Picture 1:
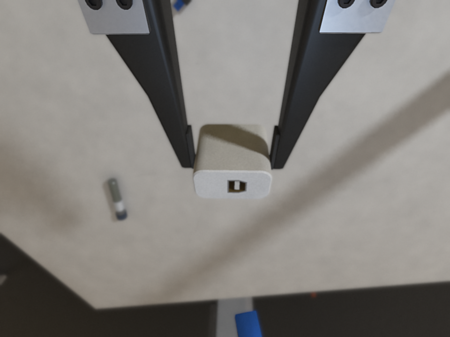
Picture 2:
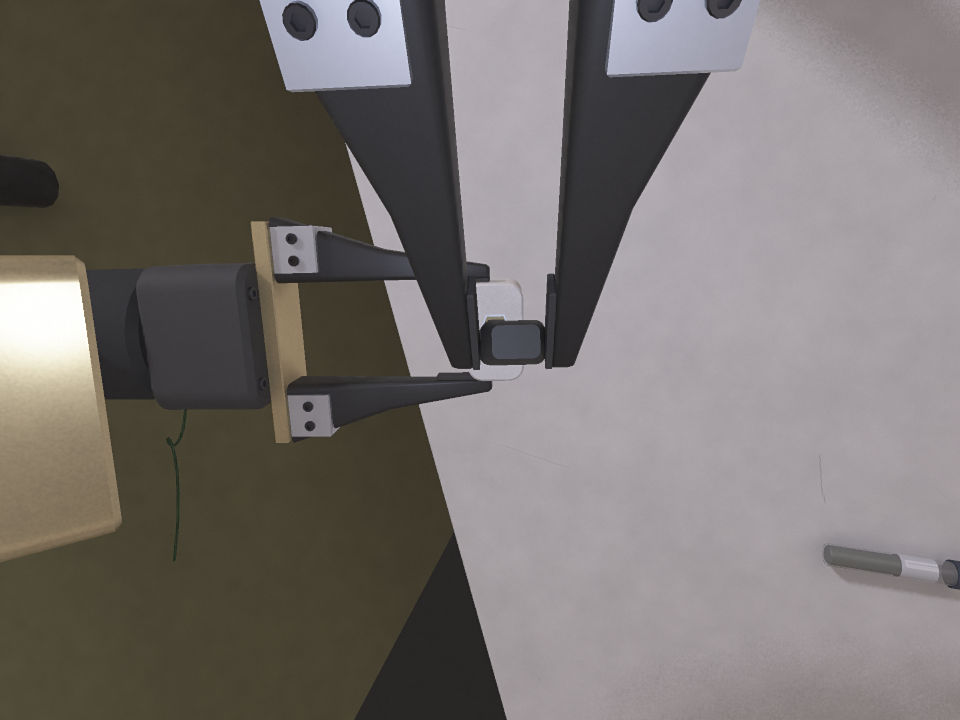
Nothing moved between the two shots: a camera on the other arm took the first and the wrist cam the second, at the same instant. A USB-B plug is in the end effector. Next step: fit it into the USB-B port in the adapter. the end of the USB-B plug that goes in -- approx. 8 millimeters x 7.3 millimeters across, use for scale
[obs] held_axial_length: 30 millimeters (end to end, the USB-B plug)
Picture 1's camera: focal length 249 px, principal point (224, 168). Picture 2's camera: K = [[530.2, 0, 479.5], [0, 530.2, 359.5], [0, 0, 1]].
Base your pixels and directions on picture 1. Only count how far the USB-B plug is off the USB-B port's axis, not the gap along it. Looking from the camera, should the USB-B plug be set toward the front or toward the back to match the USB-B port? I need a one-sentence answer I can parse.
It should be set toward the front.

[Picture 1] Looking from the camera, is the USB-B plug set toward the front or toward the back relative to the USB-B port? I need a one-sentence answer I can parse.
It is set toward the back.

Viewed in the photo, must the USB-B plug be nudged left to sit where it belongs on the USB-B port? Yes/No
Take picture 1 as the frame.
Yes

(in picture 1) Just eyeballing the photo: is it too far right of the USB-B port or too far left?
It's too far right.

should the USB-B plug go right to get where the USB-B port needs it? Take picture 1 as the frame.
no

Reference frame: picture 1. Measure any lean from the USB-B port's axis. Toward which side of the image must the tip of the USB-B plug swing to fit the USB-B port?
Right

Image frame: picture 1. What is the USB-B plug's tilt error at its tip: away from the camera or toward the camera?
The tip is off by 6° toward the camera.

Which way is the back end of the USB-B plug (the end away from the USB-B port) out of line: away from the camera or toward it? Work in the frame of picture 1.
Away from the camera
